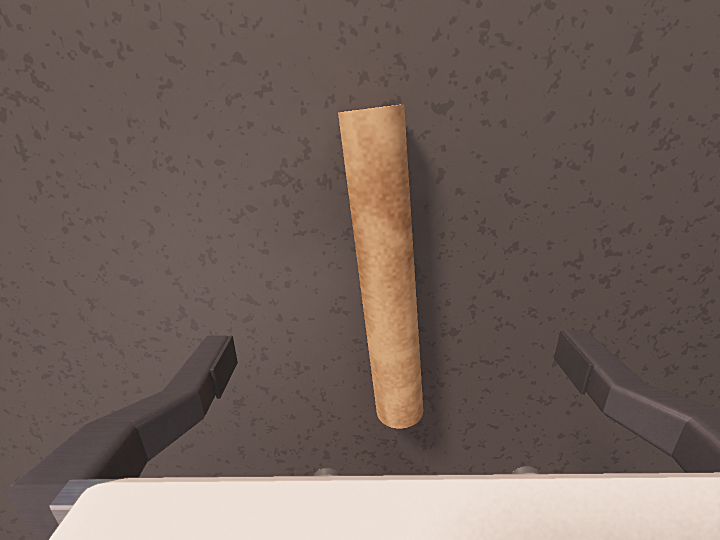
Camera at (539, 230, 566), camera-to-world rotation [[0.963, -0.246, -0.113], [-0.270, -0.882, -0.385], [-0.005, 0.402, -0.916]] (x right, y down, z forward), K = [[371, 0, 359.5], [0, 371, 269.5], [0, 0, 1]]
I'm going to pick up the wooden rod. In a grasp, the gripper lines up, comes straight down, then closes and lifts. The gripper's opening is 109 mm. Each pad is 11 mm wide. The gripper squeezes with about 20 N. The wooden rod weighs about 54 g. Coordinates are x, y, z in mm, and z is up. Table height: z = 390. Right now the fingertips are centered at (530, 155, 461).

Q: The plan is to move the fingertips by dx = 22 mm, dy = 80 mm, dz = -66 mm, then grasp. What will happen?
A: The fingers miss it, and close on air.
